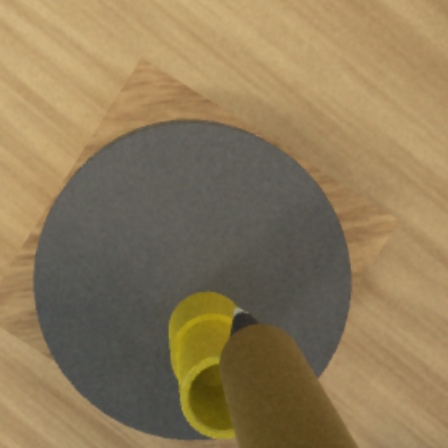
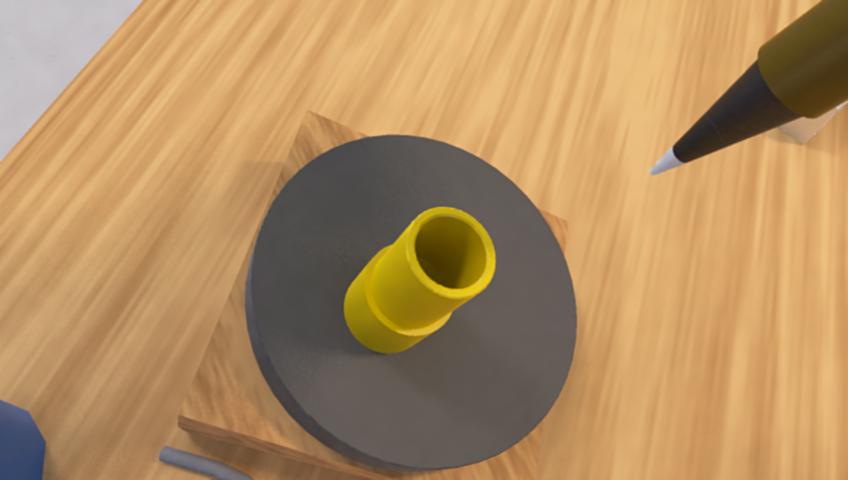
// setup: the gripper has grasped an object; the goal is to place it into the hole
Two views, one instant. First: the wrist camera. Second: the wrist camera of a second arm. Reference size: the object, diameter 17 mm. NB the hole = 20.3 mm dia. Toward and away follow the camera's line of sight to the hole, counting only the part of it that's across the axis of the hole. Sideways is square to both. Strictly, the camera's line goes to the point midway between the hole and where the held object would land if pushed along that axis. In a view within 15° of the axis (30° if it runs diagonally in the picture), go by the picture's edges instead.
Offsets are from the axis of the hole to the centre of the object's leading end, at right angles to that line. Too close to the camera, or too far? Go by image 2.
Too far.
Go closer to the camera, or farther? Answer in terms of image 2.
Closer.
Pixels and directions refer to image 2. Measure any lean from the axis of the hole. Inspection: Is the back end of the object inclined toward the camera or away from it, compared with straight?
The back end is inclined 2° away from the camera.
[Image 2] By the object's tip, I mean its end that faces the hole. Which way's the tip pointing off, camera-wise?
Toward the camera.
